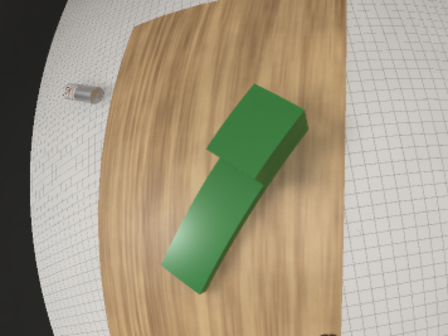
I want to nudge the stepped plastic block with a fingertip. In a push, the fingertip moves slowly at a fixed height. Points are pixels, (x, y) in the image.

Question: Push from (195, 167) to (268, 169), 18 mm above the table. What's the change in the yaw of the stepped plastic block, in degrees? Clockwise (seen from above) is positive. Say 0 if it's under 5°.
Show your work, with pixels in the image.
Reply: In the image, it goes mostly right.
The center of mass is at (240, 170).
The push's line passes through the center of mass.
Pushing right, through the center of mass, slides it with almost no turn.
Answer: 0
